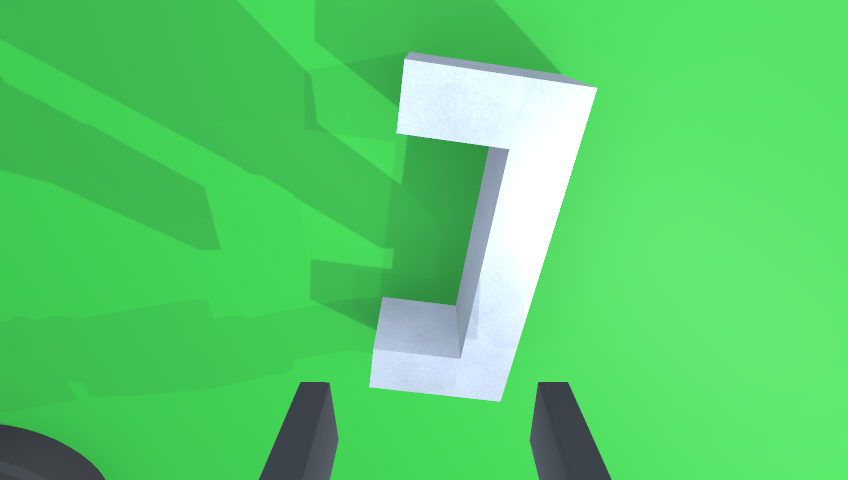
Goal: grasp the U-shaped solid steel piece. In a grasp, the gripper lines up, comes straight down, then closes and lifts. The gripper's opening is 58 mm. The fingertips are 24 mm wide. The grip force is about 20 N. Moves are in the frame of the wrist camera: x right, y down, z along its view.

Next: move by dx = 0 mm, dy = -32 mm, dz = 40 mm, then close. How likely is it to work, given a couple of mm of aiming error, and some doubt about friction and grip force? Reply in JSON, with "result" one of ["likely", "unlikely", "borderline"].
{"result": "unlikely"}

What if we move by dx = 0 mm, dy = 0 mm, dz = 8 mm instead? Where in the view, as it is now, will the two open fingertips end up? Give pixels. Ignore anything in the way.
(341, 400) and (527, 400)

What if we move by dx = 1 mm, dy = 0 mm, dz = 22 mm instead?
(351, 385) and (519, 385)

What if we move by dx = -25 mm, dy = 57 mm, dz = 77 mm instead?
(316, 465) and (438, 466)

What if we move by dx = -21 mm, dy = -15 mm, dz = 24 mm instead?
(287, 340) and (453, 339)
